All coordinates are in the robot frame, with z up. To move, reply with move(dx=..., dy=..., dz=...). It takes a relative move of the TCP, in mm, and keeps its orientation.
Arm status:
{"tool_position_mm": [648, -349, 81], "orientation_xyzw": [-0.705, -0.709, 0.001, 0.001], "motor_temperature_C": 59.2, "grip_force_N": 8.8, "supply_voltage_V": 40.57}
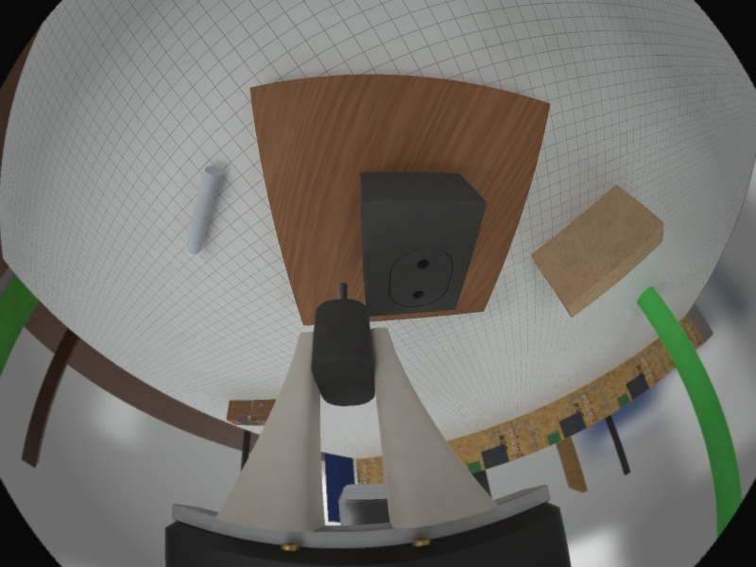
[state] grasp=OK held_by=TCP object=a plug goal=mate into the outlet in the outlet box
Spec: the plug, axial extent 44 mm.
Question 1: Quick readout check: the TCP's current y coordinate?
-349
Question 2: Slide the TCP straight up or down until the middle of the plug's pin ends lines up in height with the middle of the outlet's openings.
move(dx=0, dy=0, dz=-2)
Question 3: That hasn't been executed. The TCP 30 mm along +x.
move(dx=30, dy=0, dz=0)
